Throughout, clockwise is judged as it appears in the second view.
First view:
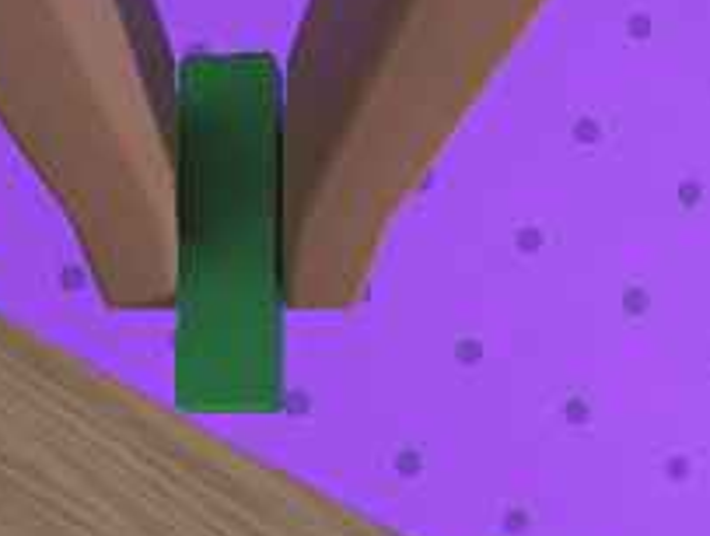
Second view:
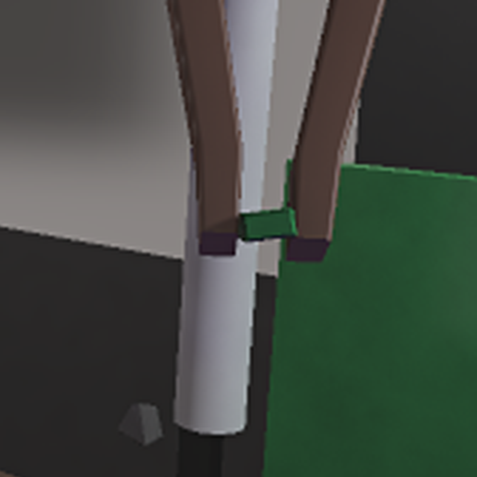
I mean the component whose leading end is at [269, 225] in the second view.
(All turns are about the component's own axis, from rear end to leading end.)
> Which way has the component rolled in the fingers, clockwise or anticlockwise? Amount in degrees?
12 degrees anticlockwise

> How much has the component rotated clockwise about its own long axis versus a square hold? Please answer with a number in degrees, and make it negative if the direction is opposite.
-12
